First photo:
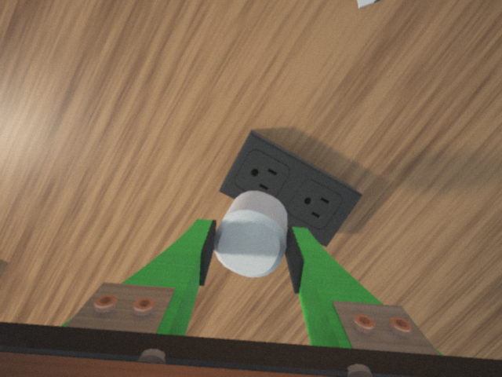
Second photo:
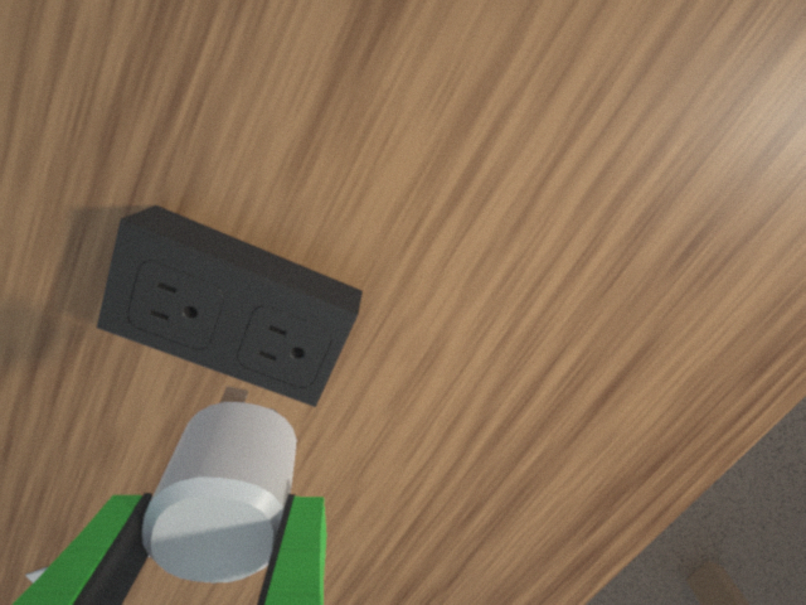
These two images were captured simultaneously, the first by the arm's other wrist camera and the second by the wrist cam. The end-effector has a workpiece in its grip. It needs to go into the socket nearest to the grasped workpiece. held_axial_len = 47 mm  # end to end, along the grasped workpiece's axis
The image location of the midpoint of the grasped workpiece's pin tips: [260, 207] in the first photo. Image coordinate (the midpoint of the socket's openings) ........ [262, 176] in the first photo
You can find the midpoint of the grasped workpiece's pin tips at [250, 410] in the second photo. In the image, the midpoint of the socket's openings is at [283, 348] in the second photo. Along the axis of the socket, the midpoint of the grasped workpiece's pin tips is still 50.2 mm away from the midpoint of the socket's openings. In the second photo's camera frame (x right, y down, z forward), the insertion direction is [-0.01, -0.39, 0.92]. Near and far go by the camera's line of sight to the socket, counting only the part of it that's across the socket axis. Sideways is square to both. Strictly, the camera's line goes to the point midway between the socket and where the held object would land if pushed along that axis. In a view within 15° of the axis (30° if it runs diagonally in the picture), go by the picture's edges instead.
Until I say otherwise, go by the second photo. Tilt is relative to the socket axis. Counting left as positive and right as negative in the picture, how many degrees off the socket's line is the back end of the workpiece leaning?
-6°

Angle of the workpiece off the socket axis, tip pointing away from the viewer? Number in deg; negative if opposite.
4

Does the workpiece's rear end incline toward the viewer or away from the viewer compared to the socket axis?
toward

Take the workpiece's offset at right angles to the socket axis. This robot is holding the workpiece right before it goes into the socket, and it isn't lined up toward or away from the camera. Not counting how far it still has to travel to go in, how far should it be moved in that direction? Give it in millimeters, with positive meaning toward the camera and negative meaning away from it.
-6.2 mm

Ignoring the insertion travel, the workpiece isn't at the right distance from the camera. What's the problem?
It's too close to the camera.

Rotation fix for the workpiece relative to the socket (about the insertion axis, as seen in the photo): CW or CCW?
CW
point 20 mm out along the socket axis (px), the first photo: [263, 183]
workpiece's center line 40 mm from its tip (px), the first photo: [250, 240]
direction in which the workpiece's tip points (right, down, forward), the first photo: [0.13, -0.27, 0.95]
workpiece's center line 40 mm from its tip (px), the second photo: [220, 516]
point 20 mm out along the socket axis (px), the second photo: [271, 374]
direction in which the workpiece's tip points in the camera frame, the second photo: [-0.14, -0.37, 0.92]
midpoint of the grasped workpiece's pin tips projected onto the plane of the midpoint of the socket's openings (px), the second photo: [287, 335]
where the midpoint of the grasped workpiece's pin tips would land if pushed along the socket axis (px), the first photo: [258, 184]

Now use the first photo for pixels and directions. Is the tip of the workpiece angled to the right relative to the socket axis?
yes

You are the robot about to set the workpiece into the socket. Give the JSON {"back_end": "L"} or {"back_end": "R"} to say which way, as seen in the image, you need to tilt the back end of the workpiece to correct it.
{"back_end": "R"}

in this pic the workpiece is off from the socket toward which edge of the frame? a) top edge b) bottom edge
b

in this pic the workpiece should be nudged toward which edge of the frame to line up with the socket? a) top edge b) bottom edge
a
